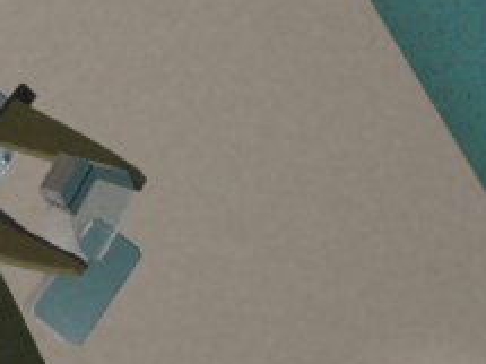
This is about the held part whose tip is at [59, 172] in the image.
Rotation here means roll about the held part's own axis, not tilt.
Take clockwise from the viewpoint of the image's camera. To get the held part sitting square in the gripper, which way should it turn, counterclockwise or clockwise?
Clockwise
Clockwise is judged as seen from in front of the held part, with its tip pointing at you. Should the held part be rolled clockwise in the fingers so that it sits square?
Yes
